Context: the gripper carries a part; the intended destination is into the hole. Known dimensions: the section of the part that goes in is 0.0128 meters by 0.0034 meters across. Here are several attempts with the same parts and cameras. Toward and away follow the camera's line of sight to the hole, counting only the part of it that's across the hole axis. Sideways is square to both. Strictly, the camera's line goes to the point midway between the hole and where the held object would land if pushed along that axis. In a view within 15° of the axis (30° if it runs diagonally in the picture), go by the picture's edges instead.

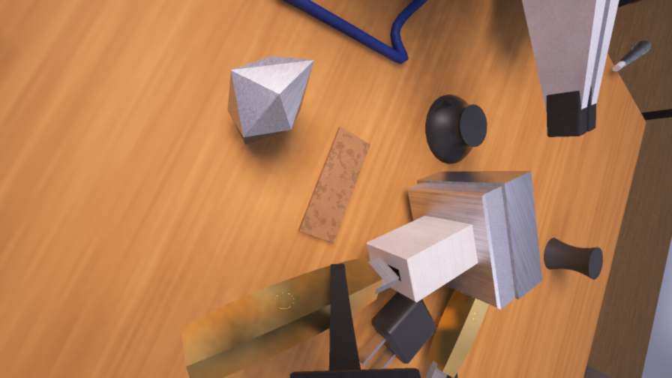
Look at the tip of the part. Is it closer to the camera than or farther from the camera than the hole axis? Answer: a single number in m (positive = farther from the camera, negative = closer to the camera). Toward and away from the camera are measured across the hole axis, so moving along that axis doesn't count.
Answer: -0.005
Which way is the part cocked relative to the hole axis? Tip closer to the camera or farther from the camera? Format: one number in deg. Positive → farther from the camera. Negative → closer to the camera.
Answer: 5
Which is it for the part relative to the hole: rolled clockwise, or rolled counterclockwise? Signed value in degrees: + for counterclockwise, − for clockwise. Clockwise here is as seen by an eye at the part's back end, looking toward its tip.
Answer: -28
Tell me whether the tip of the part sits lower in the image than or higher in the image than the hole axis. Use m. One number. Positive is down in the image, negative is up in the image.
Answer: 0.000
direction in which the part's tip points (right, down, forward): [0.85, -0.18, 0.49]

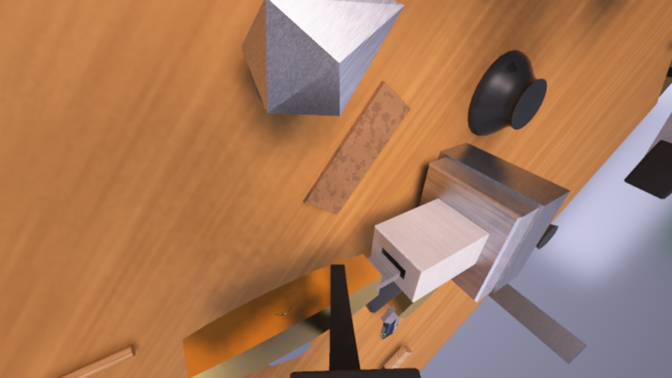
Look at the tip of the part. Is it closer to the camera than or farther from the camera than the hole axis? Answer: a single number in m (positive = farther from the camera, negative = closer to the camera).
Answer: 0.000
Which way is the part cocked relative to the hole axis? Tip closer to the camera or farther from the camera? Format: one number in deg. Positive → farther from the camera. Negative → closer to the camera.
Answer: 0
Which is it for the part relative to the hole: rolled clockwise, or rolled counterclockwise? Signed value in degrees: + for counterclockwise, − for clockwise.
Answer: 0
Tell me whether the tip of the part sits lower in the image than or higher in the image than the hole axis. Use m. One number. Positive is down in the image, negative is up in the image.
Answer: 0.000
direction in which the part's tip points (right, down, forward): [0.86, -0.28, 0.43]

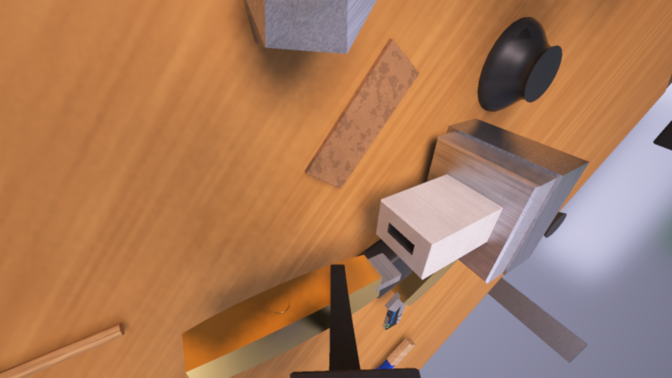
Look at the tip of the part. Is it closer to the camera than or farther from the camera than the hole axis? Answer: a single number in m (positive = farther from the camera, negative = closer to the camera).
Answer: 0.011
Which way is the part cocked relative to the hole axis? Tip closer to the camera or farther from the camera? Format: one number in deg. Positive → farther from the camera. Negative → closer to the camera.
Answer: -2
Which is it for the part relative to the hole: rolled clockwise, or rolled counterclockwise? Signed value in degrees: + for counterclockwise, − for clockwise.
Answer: 0
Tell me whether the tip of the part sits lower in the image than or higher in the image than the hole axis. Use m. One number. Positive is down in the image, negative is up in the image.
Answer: 0.008
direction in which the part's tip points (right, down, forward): [0.88, -0.27, 0.40]

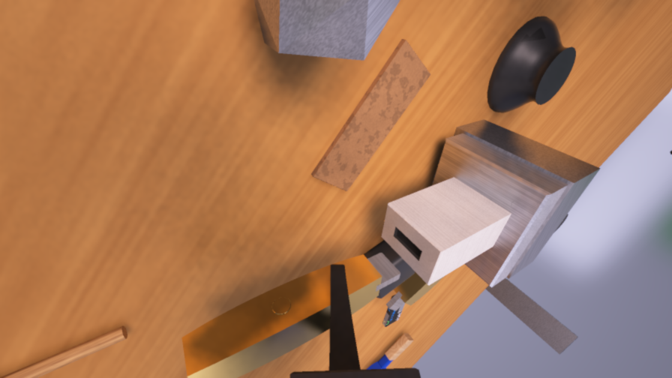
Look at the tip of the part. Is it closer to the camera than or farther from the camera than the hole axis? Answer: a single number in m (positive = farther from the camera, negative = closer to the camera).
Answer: 0.013
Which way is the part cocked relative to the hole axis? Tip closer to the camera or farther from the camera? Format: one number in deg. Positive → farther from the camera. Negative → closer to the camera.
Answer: 0
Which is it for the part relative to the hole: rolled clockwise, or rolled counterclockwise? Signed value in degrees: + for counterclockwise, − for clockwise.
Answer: 2
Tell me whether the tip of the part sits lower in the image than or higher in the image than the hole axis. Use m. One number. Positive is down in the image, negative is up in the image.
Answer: 0.005
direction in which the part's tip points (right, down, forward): [0.86, -0.27, 0.43]

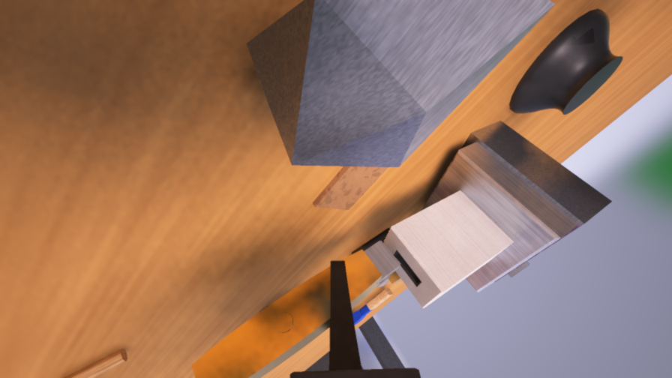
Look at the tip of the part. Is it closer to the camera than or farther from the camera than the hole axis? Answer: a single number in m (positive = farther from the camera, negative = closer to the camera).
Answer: 0.004
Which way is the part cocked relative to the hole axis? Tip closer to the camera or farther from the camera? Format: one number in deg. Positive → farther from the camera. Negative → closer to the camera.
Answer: -7
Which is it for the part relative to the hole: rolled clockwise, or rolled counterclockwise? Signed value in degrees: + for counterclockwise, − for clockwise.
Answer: 1
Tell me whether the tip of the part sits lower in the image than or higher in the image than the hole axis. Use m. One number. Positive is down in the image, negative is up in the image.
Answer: -0.008
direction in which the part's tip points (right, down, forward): [0.82, -0.47, 0.32]

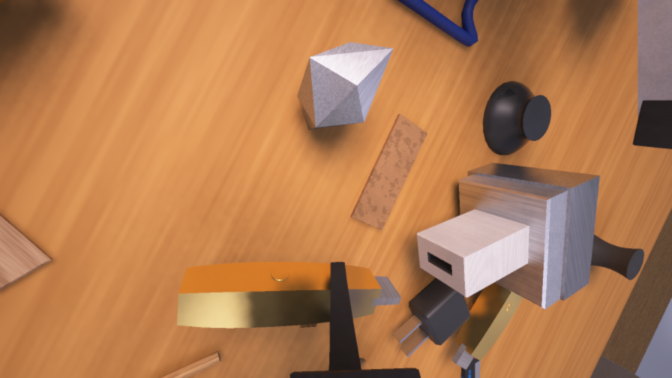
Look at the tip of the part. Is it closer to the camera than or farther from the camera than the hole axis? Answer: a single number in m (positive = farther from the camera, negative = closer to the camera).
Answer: -0.002
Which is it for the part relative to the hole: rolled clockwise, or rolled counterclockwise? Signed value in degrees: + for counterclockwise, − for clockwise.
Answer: -10
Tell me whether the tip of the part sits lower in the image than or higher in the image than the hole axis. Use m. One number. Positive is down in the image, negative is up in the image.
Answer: 0.002
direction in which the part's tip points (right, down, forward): [0.93, 0.10, 0.34]

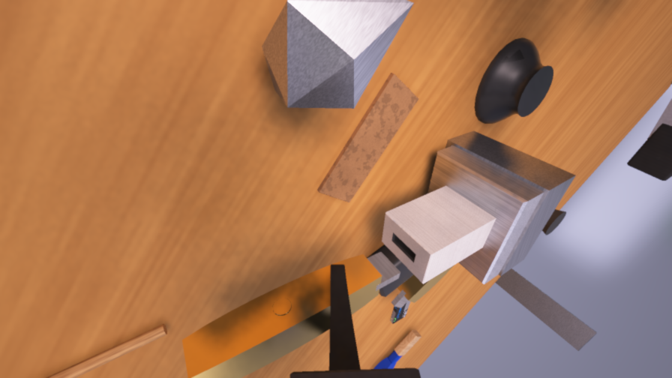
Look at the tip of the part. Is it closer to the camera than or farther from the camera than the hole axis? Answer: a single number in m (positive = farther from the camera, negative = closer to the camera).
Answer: -0.002
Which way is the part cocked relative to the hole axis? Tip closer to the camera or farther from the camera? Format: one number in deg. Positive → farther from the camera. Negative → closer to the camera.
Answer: 2
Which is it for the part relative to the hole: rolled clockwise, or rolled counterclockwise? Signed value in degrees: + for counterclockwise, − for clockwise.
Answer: 0
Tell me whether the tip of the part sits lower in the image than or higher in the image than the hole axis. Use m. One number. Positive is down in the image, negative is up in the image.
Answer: 0.004
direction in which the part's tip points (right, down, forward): [0.86, -0.28, 0.43]

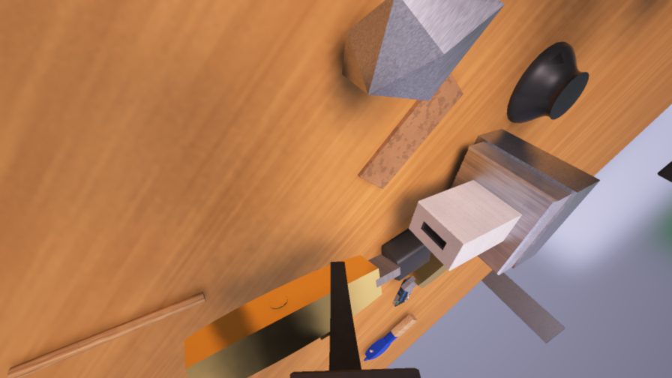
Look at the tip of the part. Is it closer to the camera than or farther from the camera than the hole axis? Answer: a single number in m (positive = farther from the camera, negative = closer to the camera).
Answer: -0.001
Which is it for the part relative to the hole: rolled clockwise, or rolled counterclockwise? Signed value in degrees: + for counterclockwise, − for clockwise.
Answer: 25
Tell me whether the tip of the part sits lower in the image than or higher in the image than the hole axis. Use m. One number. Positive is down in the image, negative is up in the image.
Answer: 0.003
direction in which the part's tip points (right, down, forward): [0.86, -0.30, 0.42]
